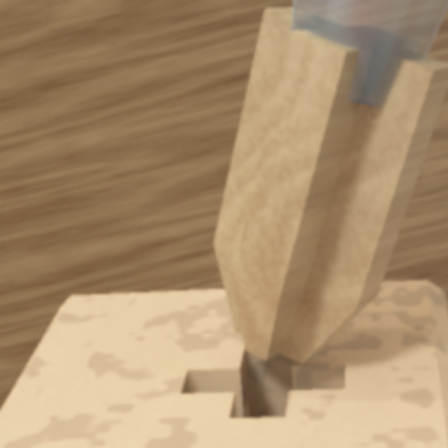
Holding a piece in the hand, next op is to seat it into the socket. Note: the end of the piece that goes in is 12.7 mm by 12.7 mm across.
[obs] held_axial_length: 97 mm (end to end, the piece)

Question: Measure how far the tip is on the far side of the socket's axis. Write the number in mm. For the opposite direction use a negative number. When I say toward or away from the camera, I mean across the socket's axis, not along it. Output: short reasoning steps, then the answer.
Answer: Tip at [274, 344], socket at [263, 379]
Gap along the axis ≈ 1.7 mm
Pushed straight in, it lands at [275, 364]
Its miss has a component of 13.6 px farther from the camera
Scale that way ≈ 5.39 px/mm
Offset = 13.6 / 5.39 = 2.5 mm
=> 2.5
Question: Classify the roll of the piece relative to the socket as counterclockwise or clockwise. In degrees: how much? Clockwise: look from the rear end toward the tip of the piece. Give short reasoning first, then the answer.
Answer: Across its tip, its midline runs from [241, 328] to [308, 360]
Matched to the socket, that would run from [236, 334] to [312, 354]
So it's rolled about 25° clockwise
=> 25 deg clockwise
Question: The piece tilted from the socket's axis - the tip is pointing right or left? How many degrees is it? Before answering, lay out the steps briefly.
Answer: Tip at [274, 344]
20 mm back along its center line: [348, 76]
If it were straight, that would be at [259, 68]
The difference has a component of 88.9 px right
At about 14.65 px/mm, that's 88.9 / 14.65 = 6.1 mm
Its rear end leans asin(6.1 / 20) = 18° that way, so its tip points left
=> 18 deg left
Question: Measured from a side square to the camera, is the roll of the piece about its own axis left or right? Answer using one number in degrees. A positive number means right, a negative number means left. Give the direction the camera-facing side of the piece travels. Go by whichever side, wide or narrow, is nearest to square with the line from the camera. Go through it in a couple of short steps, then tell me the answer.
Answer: Across its tip, its midline runs from [241, 328] to [308, 360]
Square to the camera, that would run from [236, 333] to [312, 355]
So it's rolled about 22° left
=> -22
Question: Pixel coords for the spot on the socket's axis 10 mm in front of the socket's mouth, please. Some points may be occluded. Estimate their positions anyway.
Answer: [255, 254]
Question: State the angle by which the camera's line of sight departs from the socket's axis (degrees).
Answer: 64
